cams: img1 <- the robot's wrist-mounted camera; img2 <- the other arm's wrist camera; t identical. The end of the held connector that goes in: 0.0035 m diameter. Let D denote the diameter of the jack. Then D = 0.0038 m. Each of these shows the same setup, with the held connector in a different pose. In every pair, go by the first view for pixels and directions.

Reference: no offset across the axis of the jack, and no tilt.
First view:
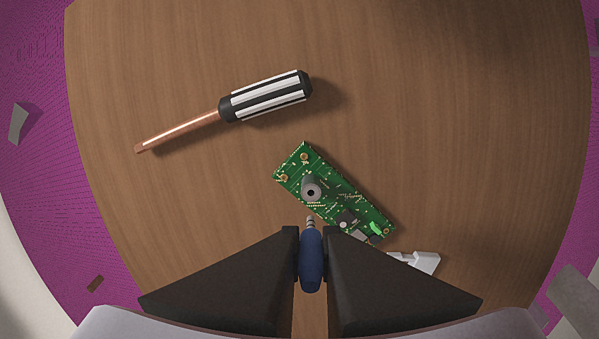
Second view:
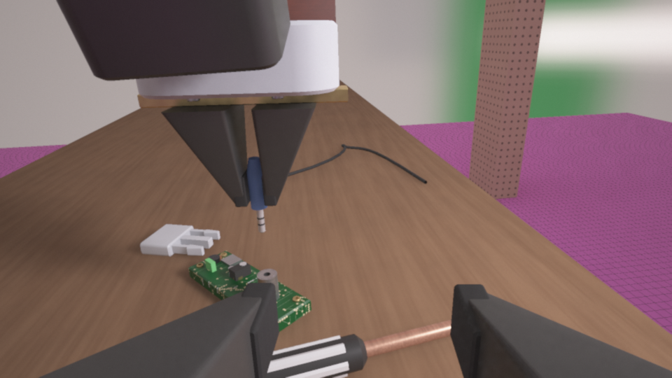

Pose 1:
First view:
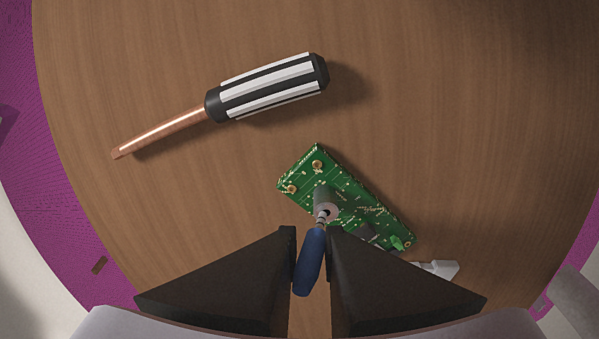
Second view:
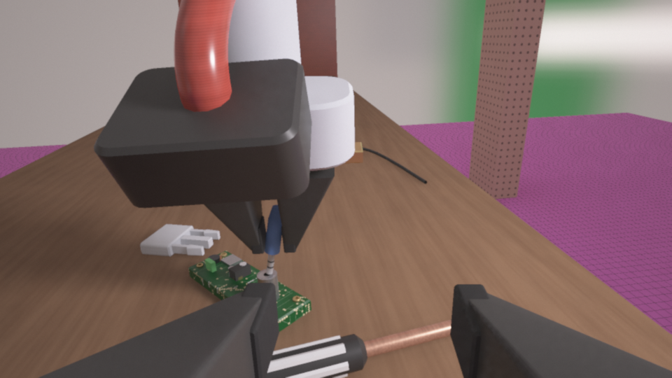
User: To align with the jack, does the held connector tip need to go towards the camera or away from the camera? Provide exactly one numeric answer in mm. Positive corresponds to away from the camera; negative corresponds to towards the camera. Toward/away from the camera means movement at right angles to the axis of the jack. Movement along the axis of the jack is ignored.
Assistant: -0.1

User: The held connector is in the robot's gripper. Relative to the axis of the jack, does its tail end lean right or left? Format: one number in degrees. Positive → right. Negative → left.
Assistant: -11.3
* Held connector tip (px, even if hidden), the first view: (323, 213)

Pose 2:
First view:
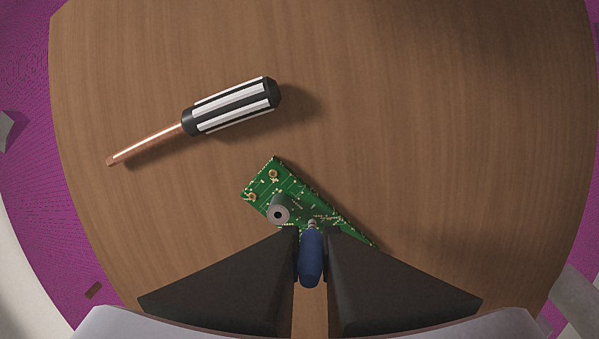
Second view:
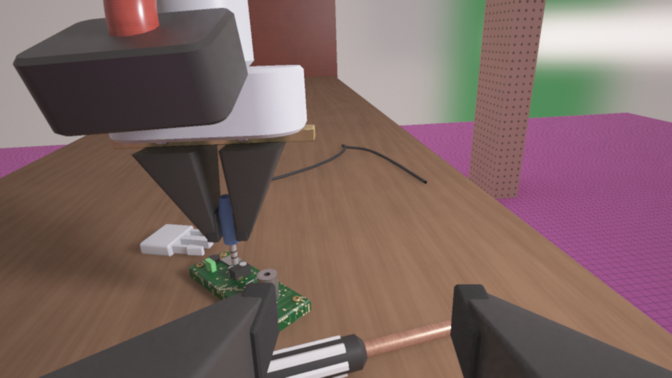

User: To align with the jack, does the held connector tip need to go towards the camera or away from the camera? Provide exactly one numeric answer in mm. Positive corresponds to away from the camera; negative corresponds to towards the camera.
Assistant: 3.5

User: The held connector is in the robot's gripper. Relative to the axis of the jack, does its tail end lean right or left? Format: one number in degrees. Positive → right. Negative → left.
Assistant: -1.5

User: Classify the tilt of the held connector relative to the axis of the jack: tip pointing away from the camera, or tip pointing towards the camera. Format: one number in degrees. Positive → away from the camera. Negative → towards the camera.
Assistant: 3.5
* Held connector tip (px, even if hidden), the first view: (312, 222)

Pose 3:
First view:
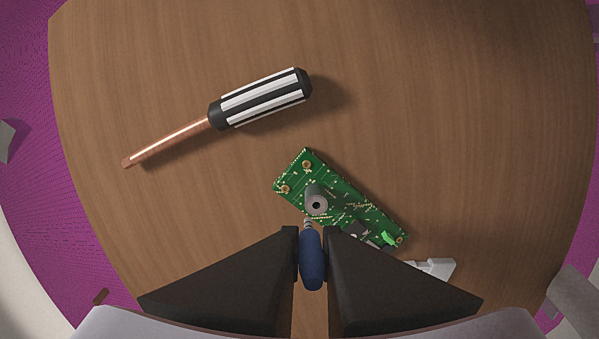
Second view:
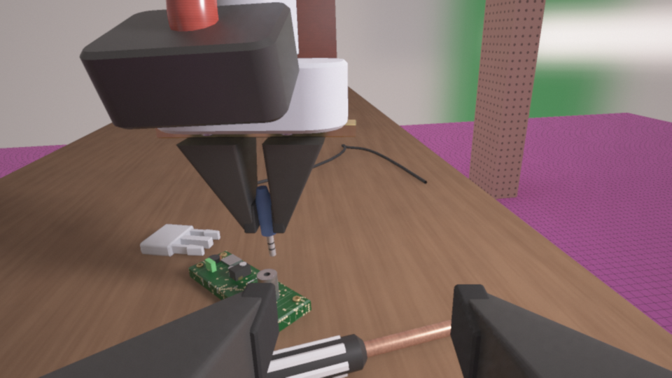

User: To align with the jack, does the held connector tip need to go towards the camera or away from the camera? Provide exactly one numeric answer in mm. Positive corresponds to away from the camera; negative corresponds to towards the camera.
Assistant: -1.4

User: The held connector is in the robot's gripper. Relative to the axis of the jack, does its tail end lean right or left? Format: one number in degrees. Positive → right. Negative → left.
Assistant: 2.4

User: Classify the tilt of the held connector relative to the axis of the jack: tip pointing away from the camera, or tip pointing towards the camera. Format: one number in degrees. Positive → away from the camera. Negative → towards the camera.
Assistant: 2.2
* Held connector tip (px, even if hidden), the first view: (307, 220)
